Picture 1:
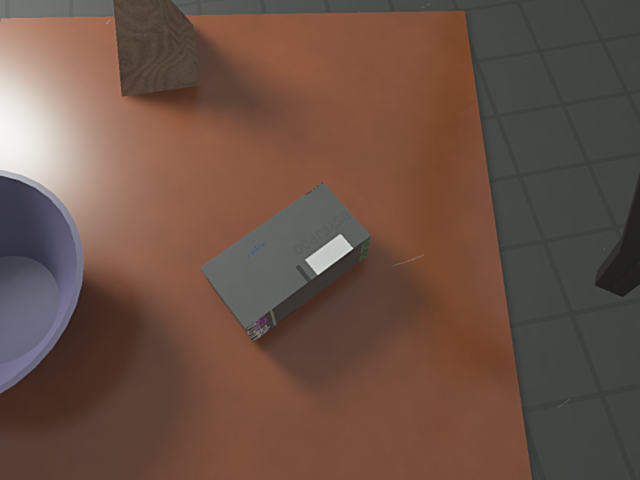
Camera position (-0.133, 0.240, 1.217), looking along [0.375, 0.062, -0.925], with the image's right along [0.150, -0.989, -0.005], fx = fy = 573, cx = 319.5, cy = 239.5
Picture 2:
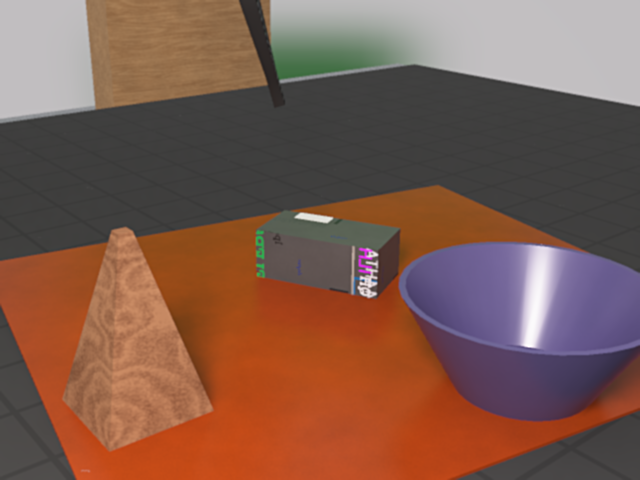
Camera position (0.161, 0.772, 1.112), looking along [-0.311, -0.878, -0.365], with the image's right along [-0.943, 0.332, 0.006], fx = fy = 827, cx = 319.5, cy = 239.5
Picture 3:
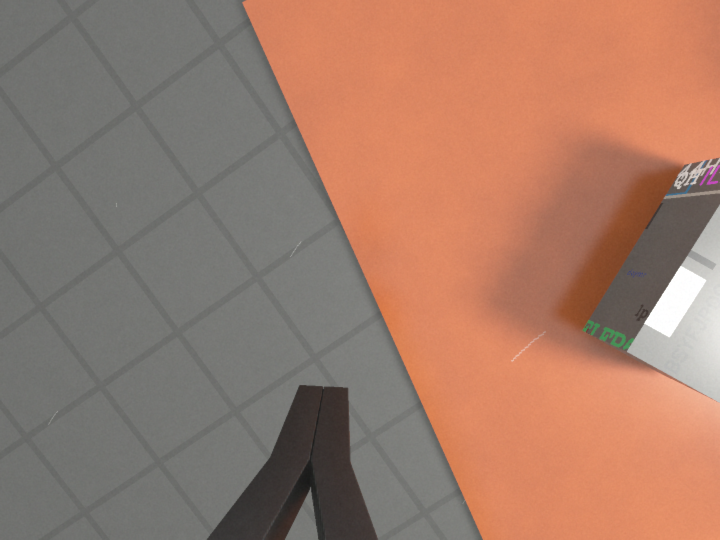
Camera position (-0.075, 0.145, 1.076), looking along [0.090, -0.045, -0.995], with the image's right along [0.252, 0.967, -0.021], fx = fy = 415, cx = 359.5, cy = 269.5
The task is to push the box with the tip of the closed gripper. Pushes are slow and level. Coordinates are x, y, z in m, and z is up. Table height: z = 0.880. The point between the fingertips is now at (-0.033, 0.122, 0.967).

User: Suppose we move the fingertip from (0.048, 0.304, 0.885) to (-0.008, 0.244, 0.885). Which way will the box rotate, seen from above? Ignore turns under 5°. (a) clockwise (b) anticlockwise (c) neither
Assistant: a
